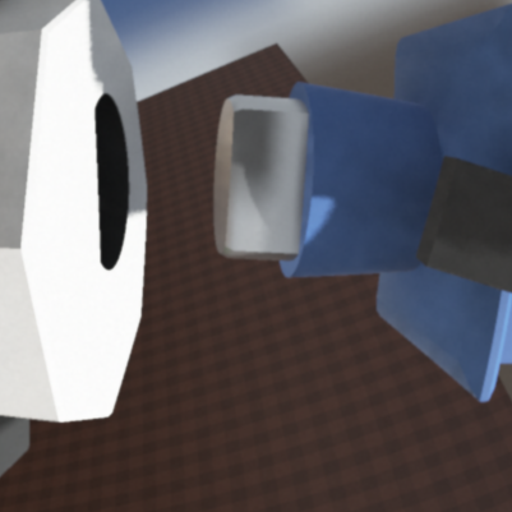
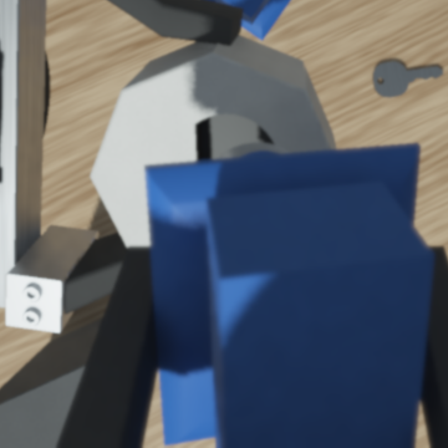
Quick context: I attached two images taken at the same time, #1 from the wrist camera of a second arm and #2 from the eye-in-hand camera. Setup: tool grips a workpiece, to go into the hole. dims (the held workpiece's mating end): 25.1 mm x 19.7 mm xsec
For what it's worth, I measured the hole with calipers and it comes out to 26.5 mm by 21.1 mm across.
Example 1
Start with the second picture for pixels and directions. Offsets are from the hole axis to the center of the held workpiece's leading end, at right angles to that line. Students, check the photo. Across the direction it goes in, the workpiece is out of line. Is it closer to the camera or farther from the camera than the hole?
Closer
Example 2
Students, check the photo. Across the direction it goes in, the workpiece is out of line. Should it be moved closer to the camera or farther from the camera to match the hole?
Farther
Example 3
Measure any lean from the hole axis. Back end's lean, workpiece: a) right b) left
a
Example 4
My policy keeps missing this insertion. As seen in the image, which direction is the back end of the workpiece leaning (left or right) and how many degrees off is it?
Right, 12 degrees
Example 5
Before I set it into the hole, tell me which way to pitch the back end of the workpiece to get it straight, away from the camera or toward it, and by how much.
Toward the camera by 3°
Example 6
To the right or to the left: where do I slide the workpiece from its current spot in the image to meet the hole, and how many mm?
To the left, 7.2 mm
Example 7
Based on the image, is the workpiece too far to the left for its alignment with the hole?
No
